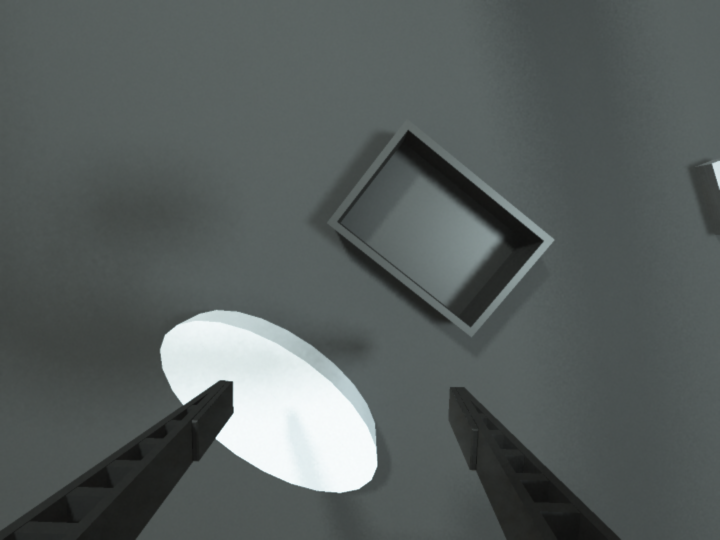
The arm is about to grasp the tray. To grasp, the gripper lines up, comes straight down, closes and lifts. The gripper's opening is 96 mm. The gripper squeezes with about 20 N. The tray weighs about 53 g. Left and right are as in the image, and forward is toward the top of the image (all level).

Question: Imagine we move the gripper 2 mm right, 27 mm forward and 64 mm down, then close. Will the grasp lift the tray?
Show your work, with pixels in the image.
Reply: Open fingertips: [273, 308] and [430, 312]
Their height above the table: 15 mm
Way in: a finger hits the tray at [436, 305].
Answer: No
